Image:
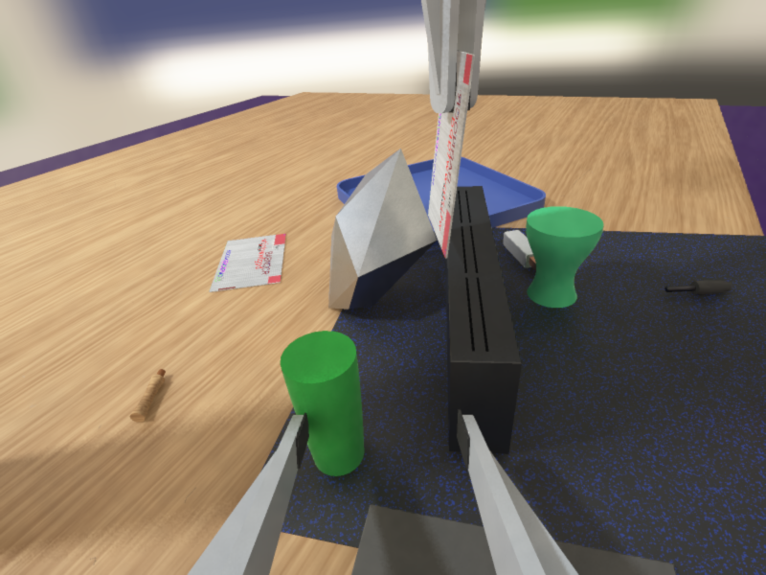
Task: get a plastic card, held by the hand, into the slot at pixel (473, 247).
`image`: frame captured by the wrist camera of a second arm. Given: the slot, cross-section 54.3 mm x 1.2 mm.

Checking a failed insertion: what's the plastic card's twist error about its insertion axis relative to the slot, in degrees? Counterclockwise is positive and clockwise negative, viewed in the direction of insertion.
10°

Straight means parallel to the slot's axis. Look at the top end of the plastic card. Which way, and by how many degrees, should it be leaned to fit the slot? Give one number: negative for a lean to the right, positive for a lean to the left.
+6°

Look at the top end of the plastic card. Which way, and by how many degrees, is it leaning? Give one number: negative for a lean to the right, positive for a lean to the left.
-6°

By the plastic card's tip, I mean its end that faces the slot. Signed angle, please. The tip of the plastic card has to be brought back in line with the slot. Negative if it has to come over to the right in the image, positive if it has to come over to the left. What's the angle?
-6°

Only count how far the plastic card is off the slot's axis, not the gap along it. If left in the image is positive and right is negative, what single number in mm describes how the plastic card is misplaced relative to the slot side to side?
+20.0 mm

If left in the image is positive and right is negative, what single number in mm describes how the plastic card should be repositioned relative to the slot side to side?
-20.0 mm

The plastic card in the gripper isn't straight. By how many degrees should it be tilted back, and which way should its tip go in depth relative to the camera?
3°, tip away from the camera

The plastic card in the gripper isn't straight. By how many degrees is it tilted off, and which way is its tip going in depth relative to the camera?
3°, tip toward the camera

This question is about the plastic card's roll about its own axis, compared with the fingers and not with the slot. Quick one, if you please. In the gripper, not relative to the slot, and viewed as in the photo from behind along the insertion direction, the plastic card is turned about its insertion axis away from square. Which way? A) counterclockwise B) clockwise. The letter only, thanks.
B

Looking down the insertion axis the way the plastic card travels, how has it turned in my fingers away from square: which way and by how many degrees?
Clockwise, 28 degrees

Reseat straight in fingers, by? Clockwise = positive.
-28°

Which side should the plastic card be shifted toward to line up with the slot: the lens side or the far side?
the far side
